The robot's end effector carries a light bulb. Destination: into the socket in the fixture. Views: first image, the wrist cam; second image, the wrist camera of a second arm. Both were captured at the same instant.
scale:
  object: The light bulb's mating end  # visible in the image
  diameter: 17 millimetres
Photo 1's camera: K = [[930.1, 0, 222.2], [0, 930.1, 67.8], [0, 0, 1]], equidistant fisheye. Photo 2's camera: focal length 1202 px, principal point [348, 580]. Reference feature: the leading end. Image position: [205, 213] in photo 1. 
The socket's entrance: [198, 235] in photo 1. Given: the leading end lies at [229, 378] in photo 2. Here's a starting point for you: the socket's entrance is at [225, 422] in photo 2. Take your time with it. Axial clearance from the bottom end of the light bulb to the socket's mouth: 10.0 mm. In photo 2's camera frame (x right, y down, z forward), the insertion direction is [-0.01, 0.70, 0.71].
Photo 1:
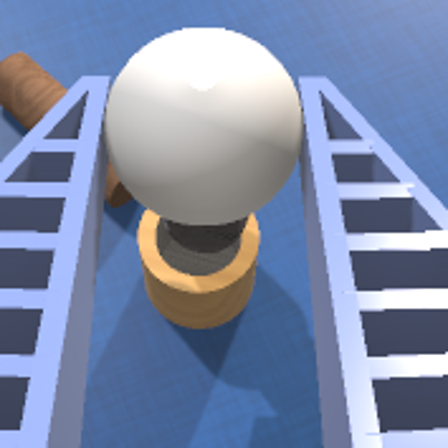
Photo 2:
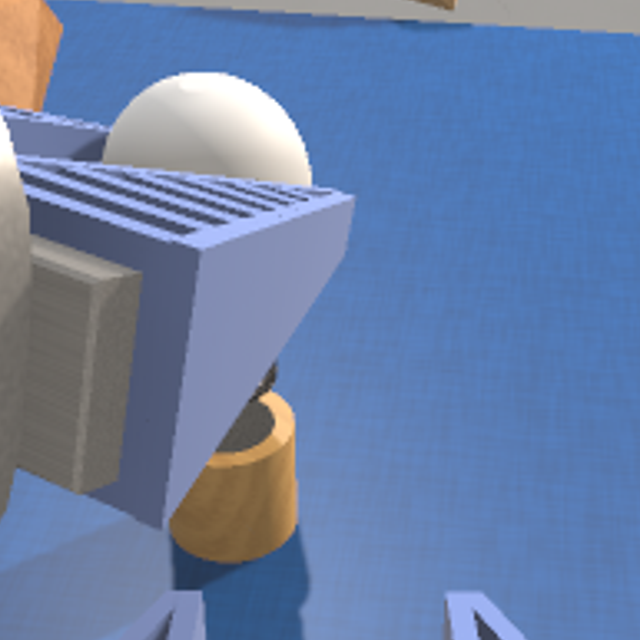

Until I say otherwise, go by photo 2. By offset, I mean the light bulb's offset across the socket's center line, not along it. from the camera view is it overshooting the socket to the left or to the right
to the right

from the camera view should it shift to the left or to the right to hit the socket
to the left

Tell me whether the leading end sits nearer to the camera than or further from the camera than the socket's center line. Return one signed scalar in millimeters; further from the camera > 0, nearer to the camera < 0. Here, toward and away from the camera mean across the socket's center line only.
-1

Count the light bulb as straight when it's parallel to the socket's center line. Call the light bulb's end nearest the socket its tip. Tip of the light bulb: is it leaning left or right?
Right.

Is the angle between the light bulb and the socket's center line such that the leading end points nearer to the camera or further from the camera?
Further
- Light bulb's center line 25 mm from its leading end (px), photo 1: [204, 157]
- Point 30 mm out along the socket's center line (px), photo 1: [197, 165]
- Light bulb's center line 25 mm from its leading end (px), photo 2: [214, 251]
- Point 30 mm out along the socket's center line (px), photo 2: [214, 273]
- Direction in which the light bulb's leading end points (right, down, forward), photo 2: [0.02, 0.67, 0.74]
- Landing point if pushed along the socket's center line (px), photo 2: [232, 424]
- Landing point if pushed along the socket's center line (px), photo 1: [205, 234]

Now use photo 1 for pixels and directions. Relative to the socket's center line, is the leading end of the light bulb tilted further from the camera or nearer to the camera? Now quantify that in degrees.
3.1 deg further
